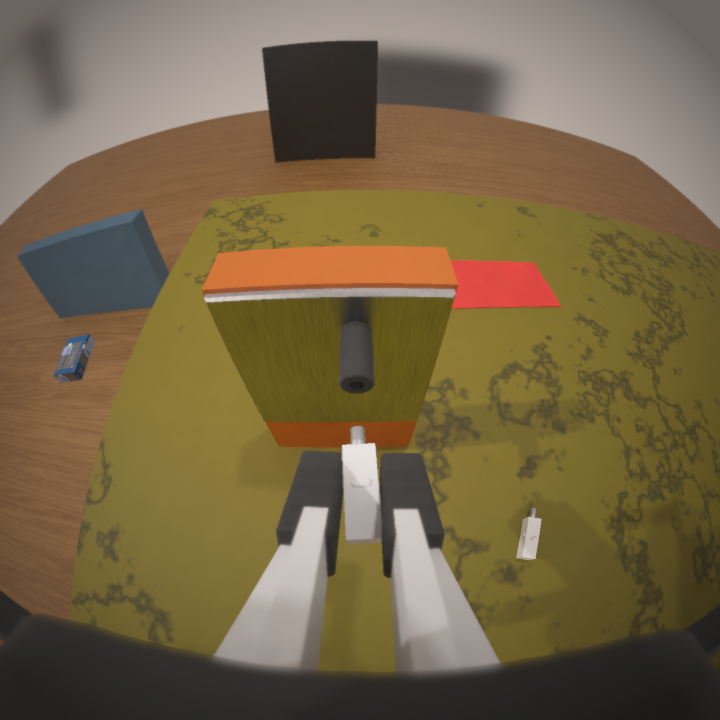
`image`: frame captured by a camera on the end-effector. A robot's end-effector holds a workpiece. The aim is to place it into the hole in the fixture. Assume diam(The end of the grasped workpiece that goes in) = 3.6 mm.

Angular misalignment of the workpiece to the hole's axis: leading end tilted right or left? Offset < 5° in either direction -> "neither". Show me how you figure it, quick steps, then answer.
Leading end at (357,429)
20 mm back along its center line: (362,507)
If it were straight, that would be at (358,508)
The difference has a component of 3.7 px right
At about 4.47 px/mm, that's 3.7 / 4.47 = 0.8 mm
Its back end leans asin(0.8 / 20) = 2° that way, so its leading end points left
Final answer: neither

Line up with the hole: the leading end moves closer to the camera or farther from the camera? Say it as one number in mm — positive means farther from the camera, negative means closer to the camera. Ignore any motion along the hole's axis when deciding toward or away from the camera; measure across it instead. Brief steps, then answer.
Leading end at (357,429), hole at (356,385)
Gap along the axis ≈ 12.1 mm
Pushed straight in, it lands at (356,387)
Its miss has a component of 2.3 px farther from the camera
Scale that way ≈ 1.98 px/mm
Offset = 2.3 / 1.98 = 1.2 mm
Final answer: -1.2

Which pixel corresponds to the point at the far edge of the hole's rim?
(356,389)

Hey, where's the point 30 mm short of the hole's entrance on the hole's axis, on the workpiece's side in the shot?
(358,498)

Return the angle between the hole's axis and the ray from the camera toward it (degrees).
58

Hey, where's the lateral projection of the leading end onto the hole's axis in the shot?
(357,427)
